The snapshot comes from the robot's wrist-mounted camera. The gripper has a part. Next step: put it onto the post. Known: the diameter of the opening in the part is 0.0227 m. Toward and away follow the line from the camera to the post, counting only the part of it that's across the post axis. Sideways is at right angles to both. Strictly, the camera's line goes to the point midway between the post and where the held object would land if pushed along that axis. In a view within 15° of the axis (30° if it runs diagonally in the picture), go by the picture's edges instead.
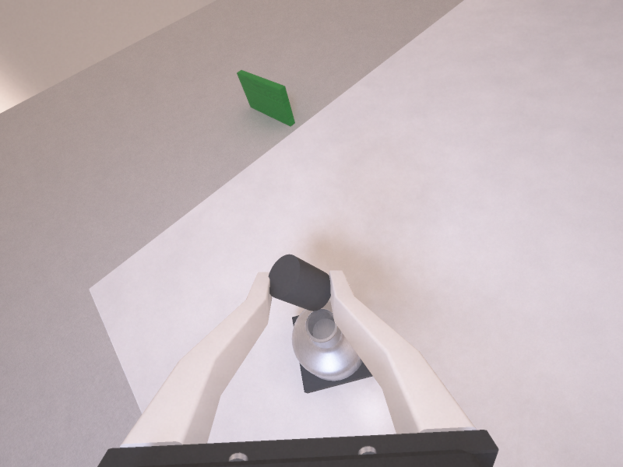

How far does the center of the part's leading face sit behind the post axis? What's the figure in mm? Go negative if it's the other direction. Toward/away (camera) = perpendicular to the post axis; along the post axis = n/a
17.4
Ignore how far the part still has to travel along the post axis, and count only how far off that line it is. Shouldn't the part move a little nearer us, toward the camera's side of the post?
Yes
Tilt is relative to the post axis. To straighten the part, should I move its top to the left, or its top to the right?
Top to the right
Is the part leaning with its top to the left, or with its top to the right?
Top to the left
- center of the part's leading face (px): [316, 290]
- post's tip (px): [321, 324]
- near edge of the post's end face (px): [328, 339]
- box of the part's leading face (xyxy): [301, 271, 332, 311]
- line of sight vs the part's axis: 43 degrees
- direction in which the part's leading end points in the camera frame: [0.64, 0.42, 0.64]
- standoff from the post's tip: 12.3 mm
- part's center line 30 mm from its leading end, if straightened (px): [307, 271]
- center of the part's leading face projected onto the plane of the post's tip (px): [319, 297]
